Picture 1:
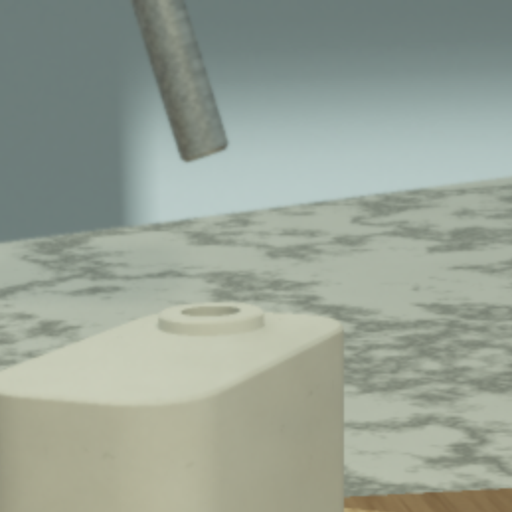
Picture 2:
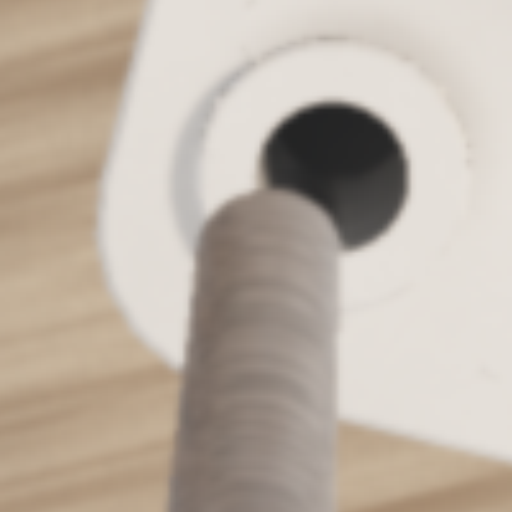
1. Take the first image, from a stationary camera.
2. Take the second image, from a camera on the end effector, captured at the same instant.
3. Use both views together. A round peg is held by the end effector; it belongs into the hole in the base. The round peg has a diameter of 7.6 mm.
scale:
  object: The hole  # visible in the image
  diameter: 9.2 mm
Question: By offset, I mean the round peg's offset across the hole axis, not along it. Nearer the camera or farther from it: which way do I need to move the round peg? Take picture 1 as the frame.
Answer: Nearer the camera.
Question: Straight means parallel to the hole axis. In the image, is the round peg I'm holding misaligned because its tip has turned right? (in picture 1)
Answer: Yes
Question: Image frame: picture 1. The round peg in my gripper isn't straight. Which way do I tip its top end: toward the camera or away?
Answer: Toward the camera.
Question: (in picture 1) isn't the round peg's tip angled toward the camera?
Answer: yes
